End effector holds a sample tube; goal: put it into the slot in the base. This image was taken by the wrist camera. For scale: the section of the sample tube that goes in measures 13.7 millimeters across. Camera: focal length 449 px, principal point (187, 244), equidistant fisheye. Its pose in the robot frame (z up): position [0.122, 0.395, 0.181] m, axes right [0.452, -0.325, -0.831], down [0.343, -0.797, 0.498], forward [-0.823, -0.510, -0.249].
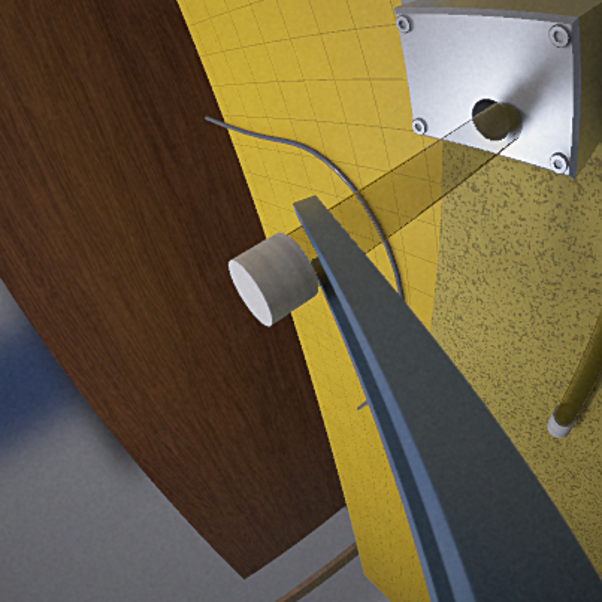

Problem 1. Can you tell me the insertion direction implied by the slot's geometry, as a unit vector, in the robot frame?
[0.00, 0.00, -1.00]
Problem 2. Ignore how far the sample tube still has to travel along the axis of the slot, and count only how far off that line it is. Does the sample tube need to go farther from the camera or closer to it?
Farther from the camera, by 5 mm.
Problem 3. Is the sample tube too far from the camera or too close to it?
Too close to the camera, by 5 mm.
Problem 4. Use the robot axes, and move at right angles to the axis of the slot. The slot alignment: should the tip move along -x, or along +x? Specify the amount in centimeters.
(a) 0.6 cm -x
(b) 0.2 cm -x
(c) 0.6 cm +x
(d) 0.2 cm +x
a
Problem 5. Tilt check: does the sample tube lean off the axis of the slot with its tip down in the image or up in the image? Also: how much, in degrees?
2 deg down
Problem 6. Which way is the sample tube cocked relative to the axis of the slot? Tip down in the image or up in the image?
Down
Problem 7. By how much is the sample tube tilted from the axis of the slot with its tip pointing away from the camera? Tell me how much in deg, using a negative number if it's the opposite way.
-3
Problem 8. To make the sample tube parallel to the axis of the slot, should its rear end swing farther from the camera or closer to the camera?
Closer
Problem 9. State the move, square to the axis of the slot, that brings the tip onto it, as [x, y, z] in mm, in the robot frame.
[-6.2, -0.9, 0.0]
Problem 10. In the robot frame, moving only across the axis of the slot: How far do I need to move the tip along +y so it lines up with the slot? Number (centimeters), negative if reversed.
-0.1
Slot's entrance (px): (490, 120)
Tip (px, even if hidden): (505, 121)
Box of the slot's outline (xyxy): [471, 98, 509, 141]
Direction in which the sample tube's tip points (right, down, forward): [0.86, -0.48, 0.19]
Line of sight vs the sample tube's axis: 36 deg
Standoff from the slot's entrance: 0.1 cm
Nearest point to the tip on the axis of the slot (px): (489, 120)
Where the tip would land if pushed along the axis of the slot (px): (506, 121)
